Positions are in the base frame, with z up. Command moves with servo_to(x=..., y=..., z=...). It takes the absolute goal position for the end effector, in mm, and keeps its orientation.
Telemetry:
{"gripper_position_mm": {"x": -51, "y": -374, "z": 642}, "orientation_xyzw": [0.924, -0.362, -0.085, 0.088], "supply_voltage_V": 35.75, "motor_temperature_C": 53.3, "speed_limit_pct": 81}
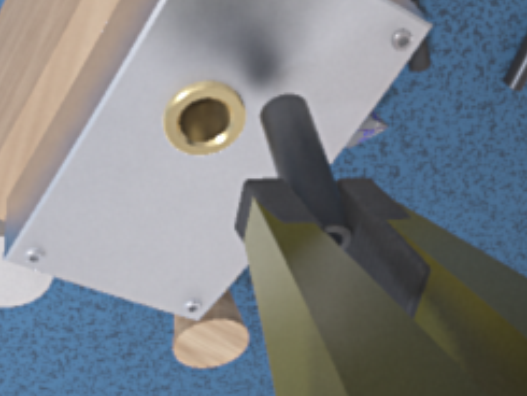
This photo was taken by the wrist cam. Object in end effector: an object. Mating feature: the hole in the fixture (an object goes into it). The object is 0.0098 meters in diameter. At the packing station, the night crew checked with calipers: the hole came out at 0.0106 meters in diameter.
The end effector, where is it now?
{"x": -51, "y": -374, "z": 642}
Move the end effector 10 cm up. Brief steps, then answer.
Now at {"x": -51, "y": -374, "z": 642}
Move by {"x": 0, "y": 0, "z": 100}
x: -51 + 0 = -51
y: -374 + 0 = -374
z: 642 + 100 = 742
Answer: servo_to(x=-51, y=-374, z=742)
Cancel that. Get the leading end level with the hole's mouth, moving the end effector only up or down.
servo_to(x=-51, y=-374, z=636)
